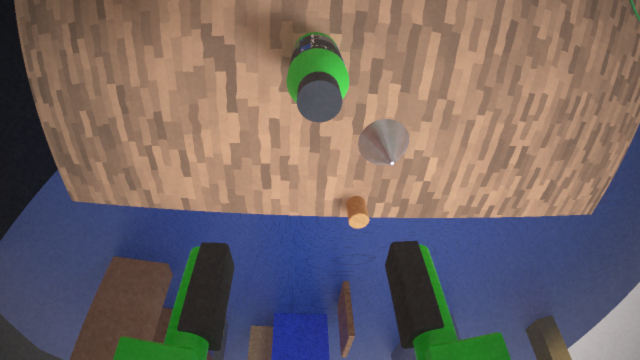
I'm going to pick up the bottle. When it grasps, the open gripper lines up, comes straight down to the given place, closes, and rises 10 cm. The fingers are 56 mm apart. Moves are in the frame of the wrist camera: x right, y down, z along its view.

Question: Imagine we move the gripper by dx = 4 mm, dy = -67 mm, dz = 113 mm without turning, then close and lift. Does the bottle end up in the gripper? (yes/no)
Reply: no

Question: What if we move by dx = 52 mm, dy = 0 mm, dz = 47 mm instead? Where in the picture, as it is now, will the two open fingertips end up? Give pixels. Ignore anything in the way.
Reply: (360, 234) and (460, 229)

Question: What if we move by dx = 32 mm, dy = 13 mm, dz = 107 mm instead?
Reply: (319, 238) and (397, 235)
